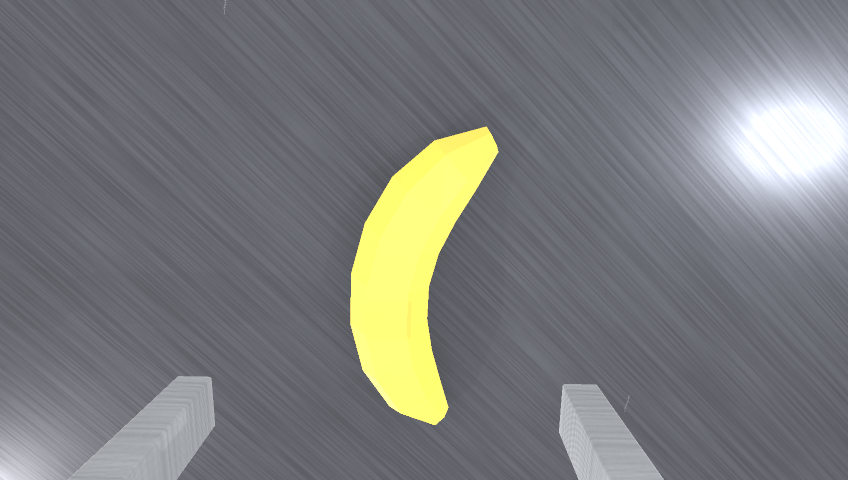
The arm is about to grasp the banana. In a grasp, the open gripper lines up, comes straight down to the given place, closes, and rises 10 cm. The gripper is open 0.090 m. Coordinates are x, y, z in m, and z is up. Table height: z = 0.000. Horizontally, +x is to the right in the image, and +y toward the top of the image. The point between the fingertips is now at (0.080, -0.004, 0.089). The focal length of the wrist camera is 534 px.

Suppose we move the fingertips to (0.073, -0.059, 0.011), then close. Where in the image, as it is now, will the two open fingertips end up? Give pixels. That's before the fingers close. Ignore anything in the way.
(282, 426) and (494, 430)

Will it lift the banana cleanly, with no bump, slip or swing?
No

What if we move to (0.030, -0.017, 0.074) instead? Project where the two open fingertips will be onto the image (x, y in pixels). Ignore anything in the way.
(71, 415) and (376, 421)

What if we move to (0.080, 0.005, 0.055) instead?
(253, 322) and (536, 327)

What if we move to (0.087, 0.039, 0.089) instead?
(229, 240) and (602, 247)
